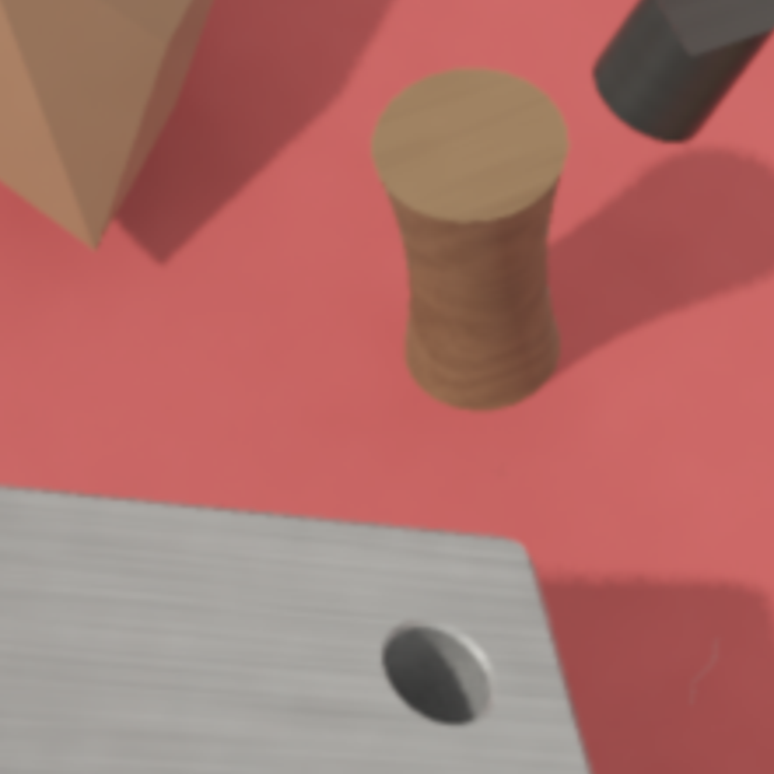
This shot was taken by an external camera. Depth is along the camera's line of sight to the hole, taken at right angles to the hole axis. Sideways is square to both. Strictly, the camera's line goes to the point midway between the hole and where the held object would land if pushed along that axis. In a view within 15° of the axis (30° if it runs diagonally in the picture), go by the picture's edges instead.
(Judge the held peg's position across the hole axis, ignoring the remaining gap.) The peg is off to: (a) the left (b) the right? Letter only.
a

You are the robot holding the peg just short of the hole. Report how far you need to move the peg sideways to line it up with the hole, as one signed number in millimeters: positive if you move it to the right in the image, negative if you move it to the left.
+12.9 mm
